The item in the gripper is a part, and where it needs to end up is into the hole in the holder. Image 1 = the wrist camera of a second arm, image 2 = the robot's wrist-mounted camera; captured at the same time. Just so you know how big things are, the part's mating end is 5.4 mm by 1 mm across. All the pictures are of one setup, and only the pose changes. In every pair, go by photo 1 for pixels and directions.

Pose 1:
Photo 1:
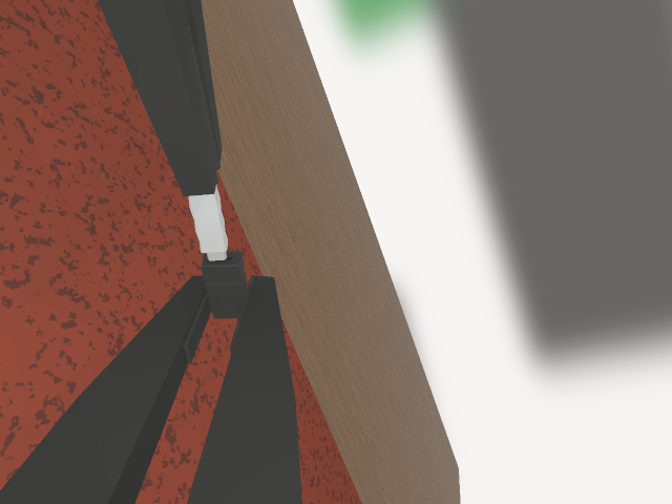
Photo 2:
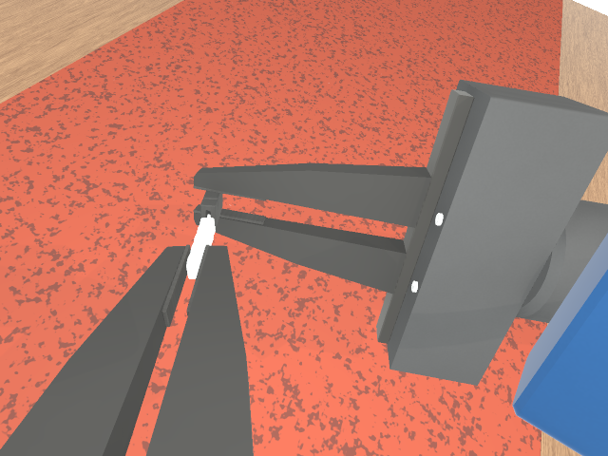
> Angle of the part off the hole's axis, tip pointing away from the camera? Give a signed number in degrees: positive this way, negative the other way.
1
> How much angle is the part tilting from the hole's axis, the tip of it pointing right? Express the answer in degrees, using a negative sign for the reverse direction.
0
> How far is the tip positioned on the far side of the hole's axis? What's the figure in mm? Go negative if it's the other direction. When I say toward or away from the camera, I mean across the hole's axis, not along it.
-0.3
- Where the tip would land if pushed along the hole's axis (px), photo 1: (217, 259)
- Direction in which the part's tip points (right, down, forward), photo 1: [-0.03, 0.74, 0.67]

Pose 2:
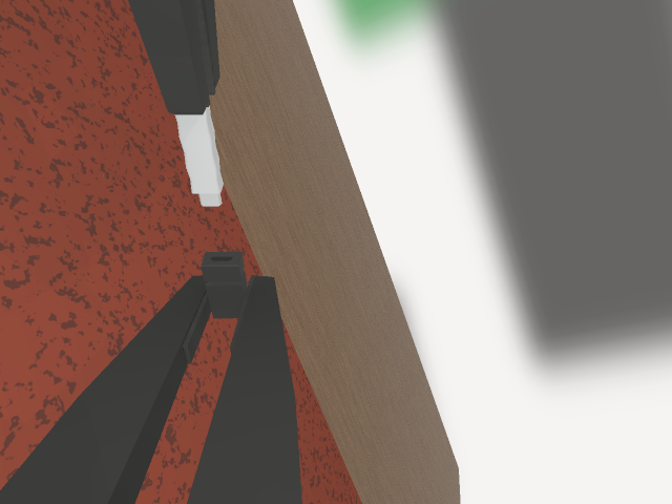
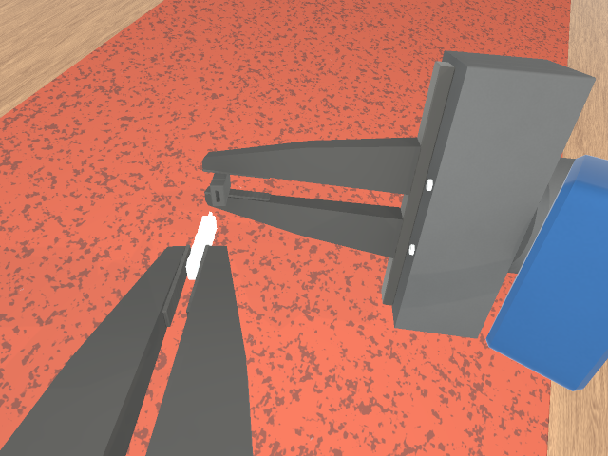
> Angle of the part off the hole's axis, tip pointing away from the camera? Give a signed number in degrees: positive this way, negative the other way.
0
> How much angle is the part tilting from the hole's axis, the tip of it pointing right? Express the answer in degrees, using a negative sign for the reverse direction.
0
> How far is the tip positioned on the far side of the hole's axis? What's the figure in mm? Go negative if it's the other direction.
0.0
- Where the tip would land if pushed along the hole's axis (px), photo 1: (221, 258)
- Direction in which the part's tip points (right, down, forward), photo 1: [-0.03, 0.76, 0.65]

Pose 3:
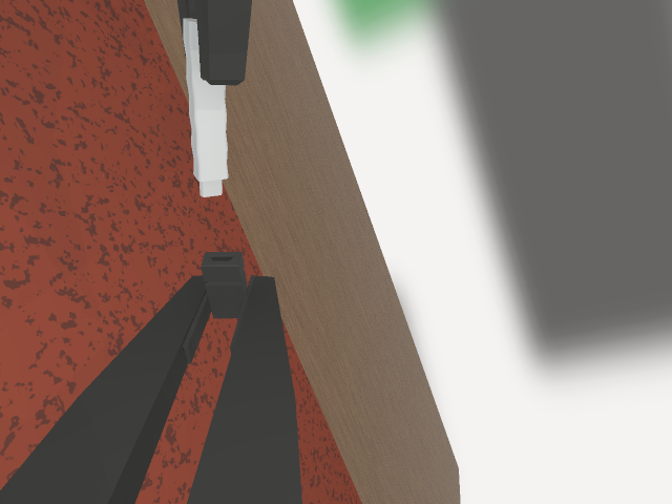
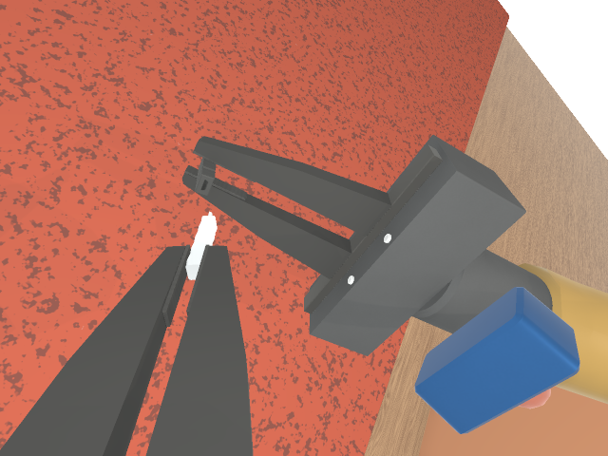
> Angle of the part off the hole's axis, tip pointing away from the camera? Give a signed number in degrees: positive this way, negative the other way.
-6
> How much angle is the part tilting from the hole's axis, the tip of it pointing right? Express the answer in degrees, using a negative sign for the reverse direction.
-7
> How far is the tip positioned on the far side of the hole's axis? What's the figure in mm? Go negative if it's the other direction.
-4.5
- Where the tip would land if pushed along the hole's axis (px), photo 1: (226, 268)
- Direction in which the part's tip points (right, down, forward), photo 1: [-0.11, 0.83, 0.54]

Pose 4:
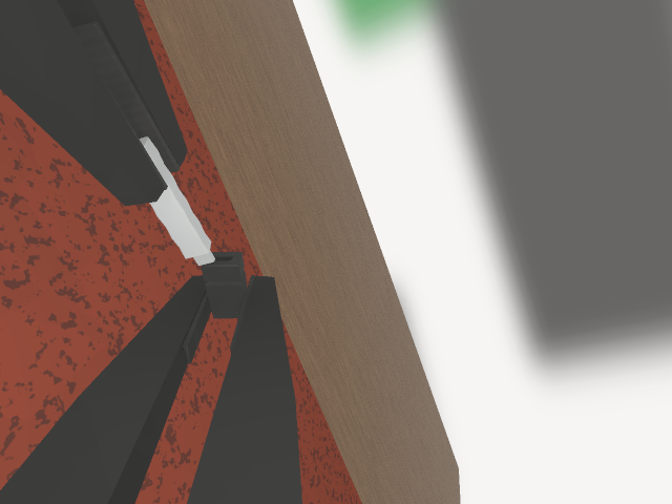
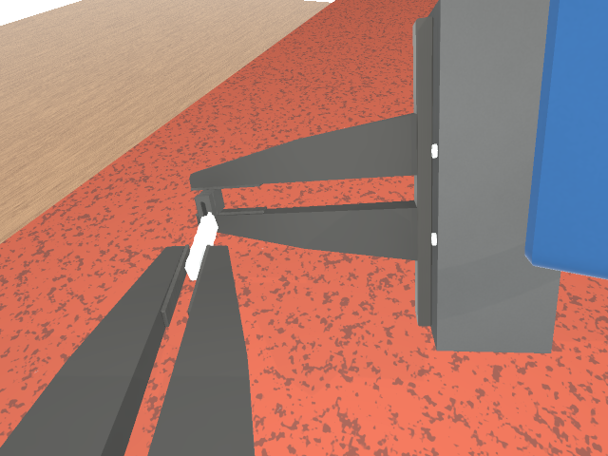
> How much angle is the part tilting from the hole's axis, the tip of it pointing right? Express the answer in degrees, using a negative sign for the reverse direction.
15
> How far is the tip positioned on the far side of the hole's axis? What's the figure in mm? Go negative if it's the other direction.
-1.6
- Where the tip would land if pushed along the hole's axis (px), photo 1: (206, 264)
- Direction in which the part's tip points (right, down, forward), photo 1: [0.23, 0.71, 0.66]
